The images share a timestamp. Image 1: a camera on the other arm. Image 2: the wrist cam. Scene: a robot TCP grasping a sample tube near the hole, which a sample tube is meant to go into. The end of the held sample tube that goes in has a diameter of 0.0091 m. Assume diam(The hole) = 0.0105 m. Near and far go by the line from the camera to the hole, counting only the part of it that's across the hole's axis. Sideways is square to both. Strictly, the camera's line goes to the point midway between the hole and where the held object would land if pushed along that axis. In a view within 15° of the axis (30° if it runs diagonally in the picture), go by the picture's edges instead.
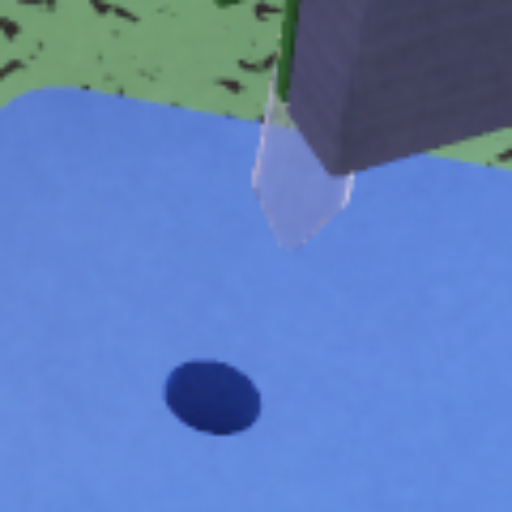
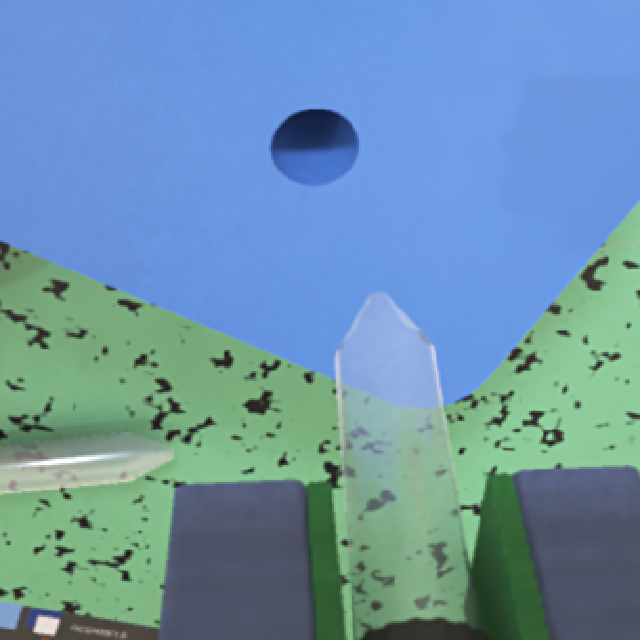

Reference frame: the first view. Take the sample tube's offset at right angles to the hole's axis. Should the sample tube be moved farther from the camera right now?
Yes
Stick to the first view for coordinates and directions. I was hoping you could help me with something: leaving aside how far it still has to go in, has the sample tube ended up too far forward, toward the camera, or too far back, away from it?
forward
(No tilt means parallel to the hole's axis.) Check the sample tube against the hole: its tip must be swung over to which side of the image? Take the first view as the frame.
Left
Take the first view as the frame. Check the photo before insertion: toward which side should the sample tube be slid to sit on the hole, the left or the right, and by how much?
The left, 2.5 mm
